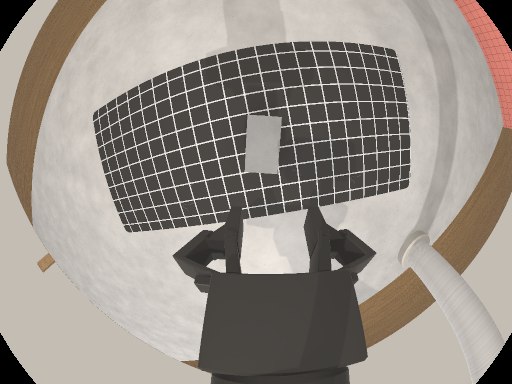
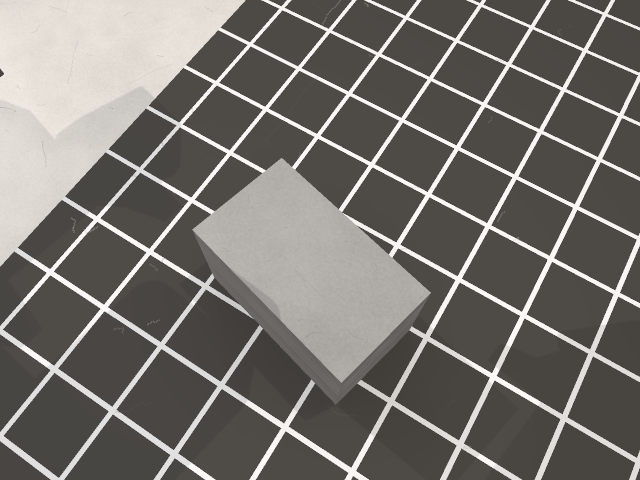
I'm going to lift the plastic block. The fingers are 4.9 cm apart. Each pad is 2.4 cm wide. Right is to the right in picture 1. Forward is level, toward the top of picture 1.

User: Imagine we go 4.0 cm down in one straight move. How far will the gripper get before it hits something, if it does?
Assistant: All the way
